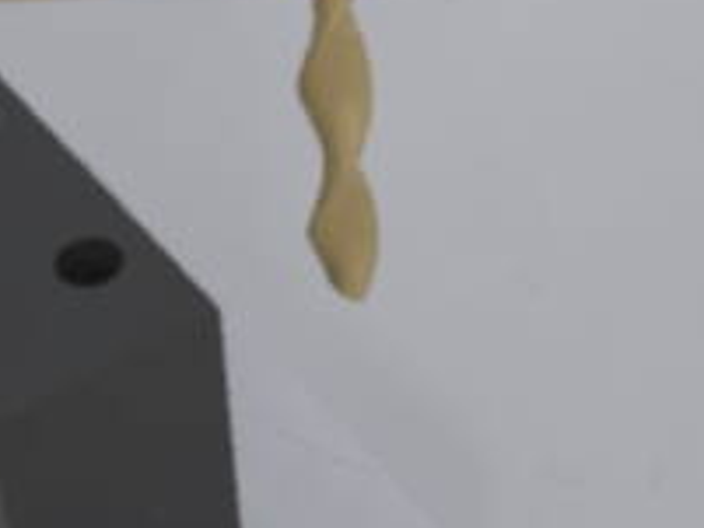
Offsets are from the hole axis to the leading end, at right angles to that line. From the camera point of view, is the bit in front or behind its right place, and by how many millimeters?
In front, 9.0 mm

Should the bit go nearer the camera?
No

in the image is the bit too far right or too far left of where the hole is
too far right

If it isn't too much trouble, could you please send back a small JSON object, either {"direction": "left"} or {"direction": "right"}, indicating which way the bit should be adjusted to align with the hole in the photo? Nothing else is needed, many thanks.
{"direction": "left"}

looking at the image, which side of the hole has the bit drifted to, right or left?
right

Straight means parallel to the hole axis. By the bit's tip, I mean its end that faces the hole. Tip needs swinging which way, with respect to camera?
Away from the camera.

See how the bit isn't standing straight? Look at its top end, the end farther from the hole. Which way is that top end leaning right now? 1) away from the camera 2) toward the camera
1
